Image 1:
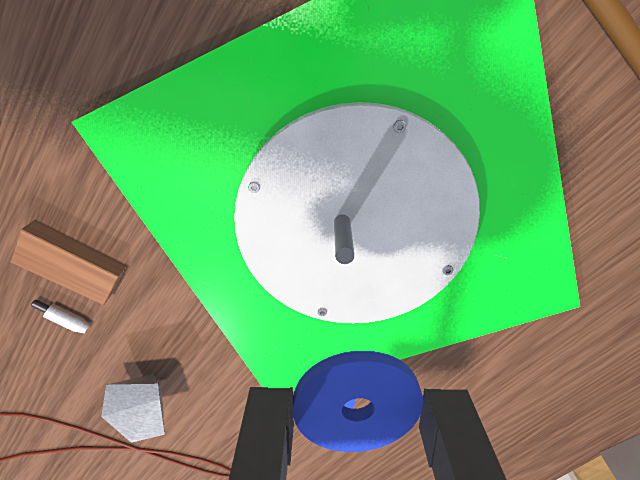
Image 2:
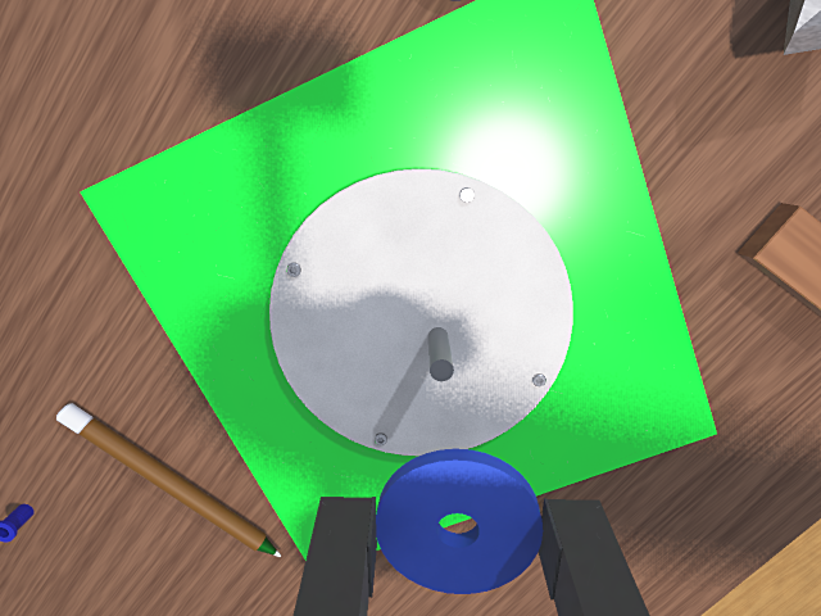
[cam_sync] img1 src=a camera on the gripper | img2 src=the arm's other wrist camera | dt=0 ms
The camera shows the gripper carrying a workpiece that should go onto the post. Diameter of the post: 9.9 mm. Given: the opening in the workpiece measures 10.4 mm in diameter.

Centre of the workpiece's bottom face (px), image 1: (356, 397)
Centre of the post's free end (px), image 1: (344, 256)
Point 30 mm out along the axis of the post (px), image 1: (347, 291)
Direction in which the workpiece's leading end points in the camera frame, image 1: [-0.05, -0.46, 0.88]
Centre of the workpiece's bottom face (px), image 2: (457, 516)
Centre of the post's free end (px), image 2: (441, 370)
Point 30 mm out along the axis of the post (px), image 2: (445, 406)
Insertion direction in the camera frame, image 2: [0.01, -0.31, 0.95]
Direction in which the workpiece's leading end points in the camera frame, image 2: [0.07, -0.33, 0.94]
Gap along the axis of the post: 86.6 mm
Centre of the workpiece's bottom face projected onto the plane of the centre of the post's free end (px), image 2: (441, 370)
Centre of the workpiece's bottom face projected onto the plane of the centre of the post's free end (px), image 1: (344, 256)
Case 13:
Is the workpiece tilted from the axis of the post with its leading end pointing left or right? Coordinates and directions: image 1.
Left
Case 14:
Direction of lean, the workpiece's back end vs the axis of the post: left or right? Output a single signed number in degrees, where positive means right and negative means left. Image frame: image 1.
4
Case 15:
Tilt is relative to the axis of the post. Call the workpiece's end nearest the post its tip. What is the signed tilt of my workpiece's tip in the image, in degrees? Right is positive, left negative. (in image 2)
4°
